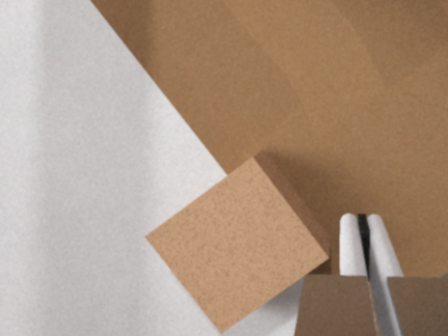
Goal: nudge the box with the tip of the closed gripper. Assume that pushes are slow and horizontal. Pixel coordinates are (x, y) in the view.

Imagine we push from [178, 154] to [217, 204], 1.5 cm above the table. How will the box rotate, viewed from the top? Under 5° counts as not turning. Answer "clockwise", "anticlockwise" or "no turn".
no turn
